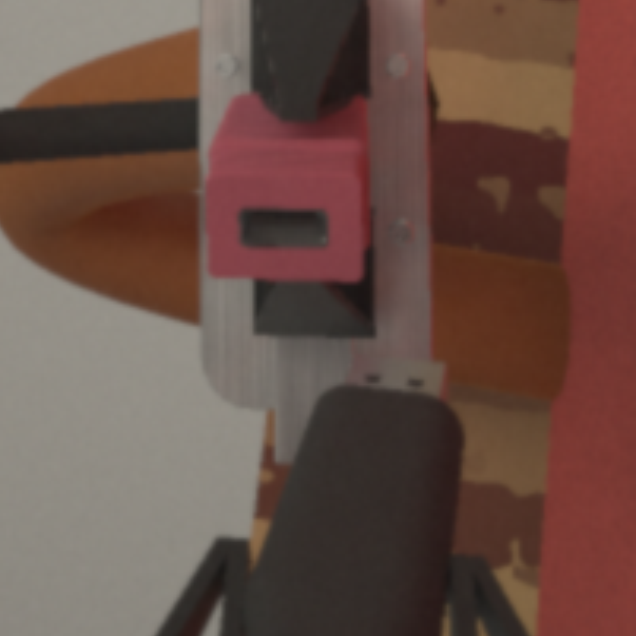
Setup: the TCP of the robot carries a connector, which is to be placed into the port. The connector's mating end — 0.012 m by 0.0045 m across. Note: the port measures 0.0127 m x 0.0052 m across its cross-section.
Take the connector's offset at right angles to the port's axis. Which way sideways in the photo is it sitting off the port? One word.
right
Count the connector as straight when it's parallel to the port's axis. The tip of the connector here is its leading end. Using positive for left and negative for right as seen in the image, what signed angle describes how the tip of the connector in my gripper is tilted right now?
-10°
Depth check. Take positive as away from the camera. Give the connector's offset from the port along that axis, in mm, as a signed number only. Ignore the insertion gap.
+9.2
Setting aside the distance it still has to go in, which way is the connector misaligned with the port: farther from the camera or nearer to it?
Farther
